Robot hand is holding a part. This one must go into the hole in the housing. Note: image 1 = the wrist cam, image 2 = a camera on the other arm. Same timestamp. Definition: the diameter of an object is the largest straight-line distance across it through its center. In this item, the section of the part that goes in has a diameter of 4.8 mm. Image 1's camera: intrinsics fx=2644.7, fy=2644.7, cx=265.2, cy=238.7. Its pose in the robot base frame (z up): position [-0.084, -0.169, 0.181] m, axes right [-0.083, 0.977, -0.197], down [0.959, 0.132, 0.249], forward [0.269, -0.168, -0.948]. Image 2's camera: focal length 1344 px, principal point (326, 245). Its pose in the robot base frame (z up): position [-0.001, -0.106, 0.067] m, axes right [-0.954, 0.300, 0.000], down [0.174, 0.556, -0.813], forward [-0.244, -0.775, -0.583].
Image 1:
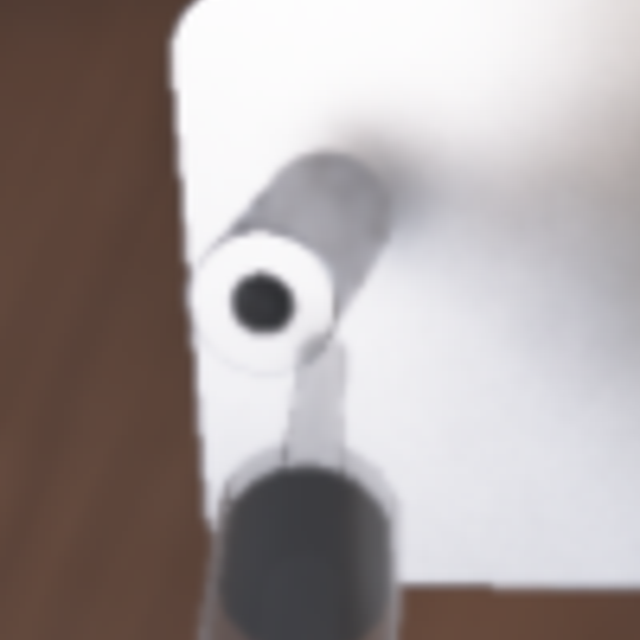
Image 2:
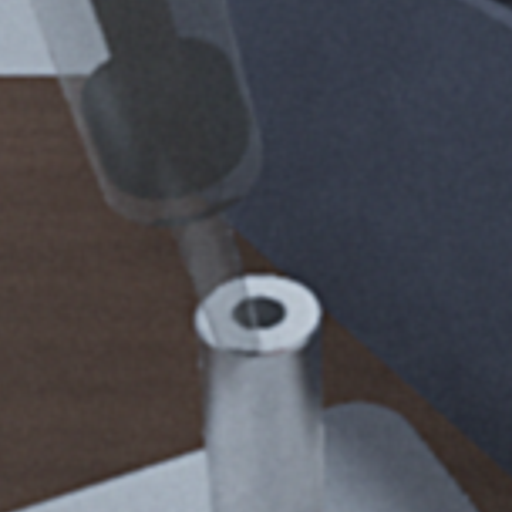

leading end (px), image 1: (323, 353)
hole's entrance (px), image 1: (262, 303)
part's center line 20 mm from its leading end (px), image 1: (311, 494)
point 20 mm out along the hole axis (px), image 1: (206, 381)
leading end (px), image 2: (240, 348)
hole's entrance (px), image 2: (259, 312)
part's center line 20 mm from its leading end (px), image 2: (191, 194)
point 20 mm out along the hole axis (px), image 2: (252, 129)
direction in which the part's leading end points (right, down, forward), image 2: [0.15, 0.67, 0.73]
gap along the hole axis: 0.6 mm
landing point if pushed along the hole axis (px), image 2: (240, 352)
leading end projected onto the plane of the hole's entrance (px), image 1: (324, 351)

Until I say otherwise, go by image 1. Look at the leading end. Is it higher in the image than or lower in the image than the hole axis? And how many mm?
3.5 mm lower

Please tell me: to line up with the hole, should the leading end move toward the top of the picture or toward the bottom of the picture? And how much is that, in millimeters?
3.5 mm up

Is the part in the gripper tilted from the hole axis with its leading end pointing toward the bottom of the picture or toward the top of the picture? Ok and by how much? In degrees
12° up

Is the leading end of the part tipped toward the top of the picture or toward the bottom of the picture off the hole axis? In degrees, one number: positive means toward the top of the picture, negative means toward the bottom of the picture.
+12
